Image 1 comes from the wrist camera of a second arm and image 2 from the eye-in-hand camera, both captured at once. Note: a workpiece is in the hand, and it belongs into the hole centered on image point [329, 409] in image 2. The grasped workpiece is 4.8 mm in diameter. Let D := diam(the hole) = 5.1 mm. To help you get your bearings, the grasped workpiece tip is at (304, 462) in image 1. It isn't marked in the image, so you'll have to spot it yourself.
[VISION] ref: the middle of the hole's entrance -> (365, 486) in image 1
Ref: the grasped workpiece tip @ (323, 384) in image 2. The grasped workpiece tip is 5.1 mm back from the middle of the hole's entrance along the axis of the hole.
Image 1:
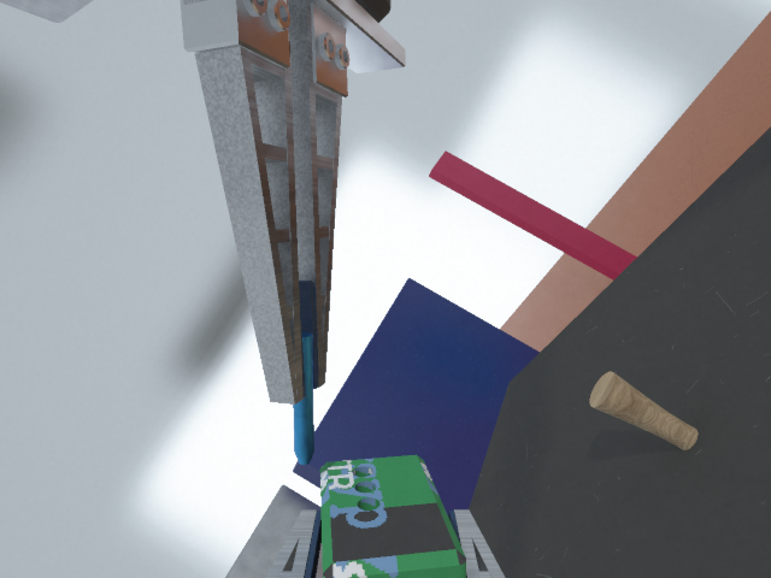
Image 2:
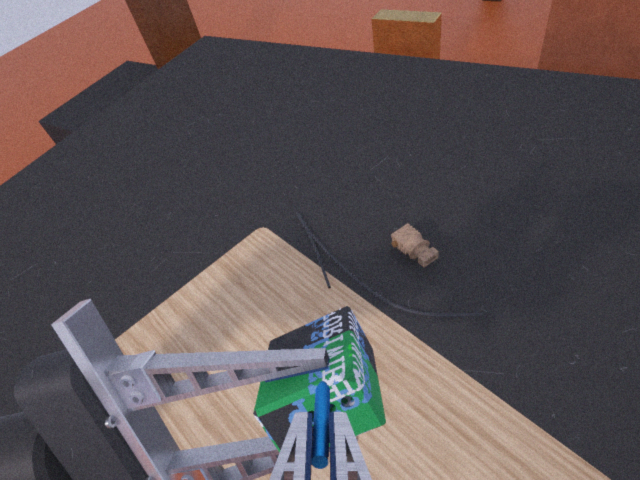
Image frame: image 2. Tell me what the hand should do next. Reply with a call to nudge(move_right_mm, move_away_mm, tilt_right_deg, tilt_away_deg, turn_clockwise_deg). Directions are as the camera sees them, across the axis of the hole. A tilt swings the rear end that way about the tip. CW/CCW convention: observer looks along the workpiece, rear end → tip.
nudge(2.3, 14.5, 1, -2, 0)
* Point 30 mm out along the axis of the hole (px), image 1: (362, 363)
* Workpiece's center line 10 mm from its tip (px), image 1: (303, 422)
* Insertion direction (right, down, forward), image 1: [0.02, 0.99, 0.16]
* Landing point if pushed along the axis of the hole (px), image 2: (323, 374)
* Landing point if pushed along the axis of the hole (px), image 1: (305, 481)
